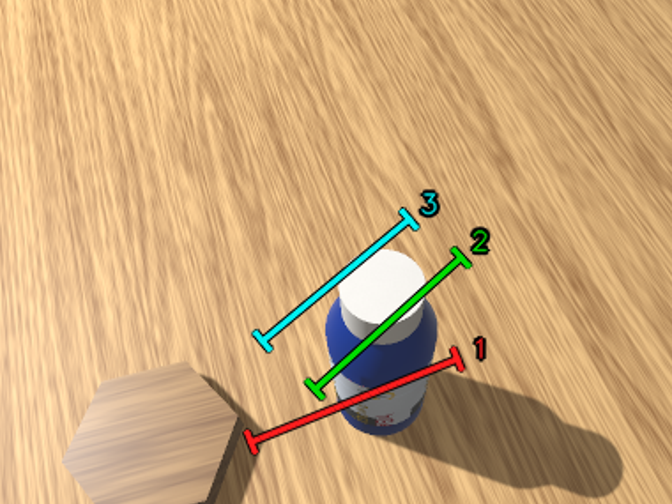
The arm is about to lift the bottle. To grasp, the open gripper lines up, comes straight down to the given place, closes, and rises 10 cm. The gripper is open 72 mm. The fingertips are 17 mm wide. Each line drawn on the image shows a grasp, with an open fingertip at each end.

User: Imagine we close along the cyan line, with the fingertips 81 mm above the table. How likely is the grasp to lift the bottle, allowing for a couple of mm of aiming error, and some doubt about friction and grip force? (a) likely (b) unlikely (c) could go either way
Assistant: b
